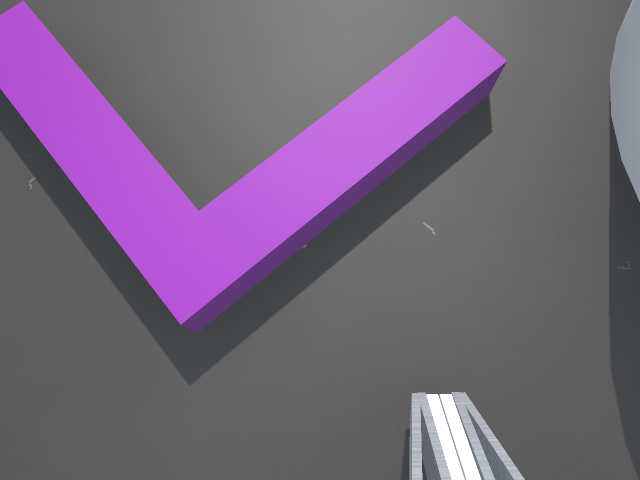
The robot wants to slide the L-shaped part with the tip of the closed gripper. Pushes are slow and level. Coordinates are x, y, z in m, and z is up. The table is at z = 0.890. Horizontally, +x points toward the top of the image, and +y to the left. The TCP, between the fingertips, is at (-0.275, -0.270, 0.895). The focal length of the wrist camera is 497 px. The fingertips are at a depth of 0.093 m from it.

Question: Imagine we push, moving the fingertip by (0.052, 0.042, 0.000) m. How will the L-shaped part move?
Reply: It slides along with almost no turn.

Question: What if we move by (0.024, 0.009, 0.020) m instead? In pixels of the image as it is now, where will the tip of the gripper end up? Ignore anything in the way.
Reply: (395, 254)
